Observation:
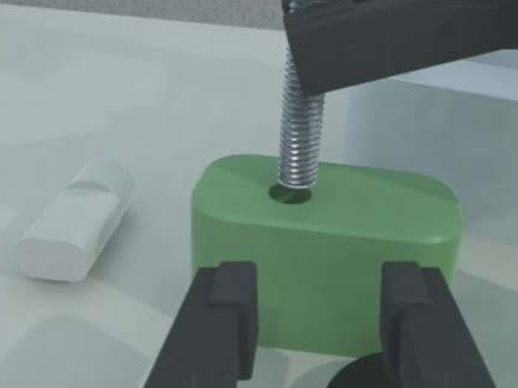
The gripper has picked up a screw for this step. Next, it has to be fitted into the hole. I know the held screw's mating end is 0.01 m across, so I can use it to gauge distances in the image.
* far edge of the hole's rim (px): [290, 183]
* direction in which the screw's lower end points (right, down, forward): [-0.09, 0.90, 0.43]
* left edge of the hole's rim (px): [267, 191]
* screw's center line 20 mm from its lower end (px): [303, 104]
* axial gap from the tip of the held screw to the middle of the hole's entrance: 1.9 mm
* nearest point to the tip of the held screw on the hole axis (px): [290, 186]
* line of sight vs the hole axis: 61°
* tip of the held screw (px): [296, 180]
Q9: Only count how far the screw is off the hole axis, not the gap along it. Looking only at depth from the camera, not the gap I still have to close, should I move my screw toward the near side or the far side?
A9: Toward the near side.
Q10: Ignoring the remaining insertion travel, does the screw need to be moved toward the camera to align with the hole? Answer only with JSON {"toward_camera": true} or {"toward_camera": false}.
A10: {"toward_camera": true}
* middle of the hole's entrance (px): [289, 193]
